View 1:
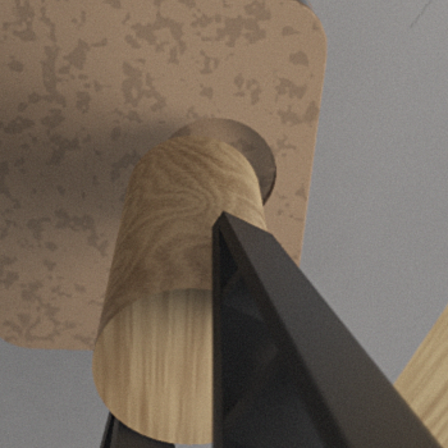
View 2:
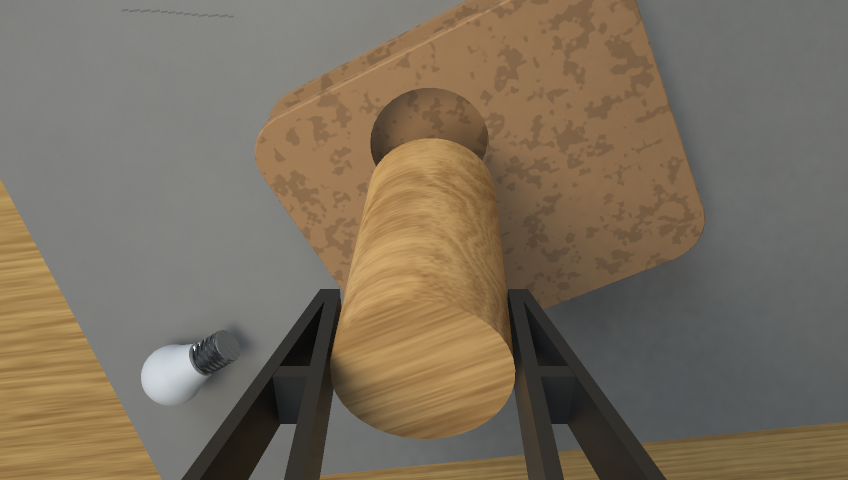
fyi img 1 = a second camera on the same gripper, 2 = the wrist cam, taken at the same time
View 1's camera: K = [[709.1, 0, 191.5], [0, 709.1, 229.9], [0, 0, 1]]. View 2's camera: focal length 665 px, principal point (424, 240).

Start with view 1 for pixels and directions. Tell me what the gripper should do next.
Tilt the gripped item's rear end 2° to the far side, pivoting on its leading end. Move the gripped item 5.5 mm right and 2.7 mm to the far side. Then slide it straight in.
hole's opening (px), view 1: (215, 175)
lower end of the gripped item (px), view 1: (193, 198)
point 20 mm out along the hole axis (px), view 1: (217, 213)
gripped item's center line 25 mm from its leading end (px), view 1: (192, 251)
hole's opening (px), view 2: (429, 145)
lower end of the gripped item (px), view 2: (431, 196)
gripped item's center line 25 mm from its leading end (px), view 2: (428, 252)
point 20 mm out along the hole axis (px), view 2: (430, 178)
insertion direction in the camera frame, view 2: [0.00, -0.52, 0.85]
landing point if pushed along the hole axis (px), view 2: (431, 166)
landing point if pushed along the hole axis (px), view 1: (193, 165)
